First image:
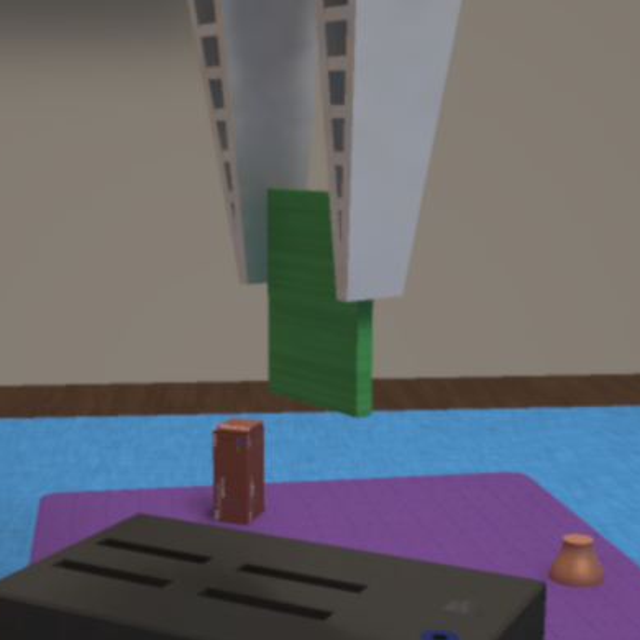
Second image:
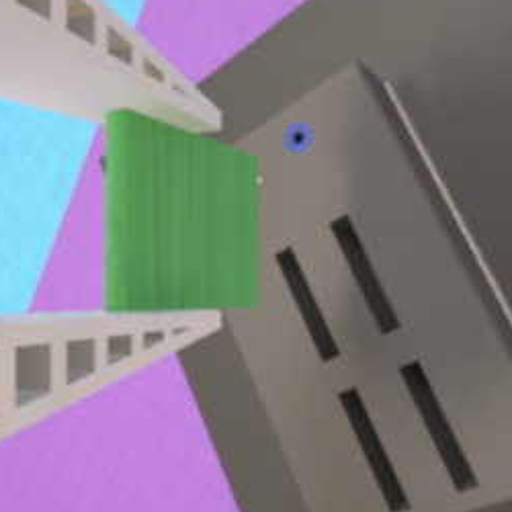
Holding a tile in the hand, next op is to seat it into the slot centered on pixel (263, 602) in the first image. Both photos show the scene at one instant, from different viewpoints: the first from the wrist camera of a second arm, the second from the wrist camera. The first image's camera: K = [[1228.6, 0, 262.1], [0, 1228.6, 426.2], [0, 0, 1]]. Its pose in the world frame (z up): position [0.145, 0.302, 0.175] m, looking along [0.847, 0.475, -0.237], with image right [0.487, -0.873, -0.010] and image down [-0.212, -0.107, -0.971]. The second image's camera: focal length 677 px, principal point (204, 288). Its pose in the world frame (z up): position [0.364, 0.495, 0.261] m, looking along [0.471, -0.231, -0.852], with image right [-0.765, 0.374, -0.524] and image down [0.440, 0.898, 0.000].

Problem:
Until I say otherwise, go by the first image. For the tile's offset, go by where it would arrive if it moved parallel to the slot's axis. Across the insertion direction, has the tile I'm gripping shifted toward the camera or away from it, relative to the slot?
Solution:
It has shifted toward the camera.

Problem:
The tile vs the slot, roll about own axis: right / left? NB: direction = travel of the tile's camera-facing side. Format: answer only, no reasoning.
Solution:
Left

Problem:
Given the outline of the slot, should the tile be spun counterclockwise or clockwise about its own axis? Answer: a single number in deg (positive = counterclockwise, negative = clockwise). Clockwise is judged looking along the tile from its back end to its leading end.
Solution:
26

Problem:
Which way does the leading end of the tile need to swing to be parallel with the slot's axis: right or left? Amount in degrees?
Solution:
0°

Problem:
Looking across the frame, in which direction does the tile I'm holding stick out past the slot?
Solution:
To the right.

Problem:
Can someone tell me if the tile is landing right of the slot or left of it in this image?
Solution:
It's landing right of it.
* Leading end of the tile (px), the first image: (317, 403)
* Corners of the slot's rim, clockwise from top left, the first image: (195, 594), (207, 586), (334, 611), (323, 620)
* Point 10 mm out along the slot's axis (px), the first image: (262, 569)
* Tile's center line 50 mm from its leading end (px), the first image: (318, 213)
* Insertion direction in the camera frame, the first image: [0.01, 0.97, 0.24]
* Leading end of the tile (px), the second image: (250, 232)
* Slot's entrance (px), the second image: (364, 273)
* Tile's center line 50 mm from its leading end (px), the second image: (132, 213)
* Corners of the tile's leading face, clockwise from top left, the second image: (241, 159), (258, 157), (258, 306), (241, 306)
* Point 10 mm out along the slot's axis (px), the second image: (353, 273)
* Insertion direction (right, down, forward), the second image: [0.52, 0.00, 0.85]
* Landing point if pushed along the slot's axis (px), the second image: (330, 244)
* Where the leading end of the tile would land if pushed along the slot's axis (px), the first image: (317, 604)

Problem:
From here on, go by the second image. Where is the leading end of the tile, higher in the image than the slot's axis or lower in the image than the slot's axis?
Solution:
Higher

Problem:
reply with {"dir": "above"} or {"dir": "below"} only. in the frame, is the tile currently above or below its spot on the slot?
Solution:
{"dir": "above"}
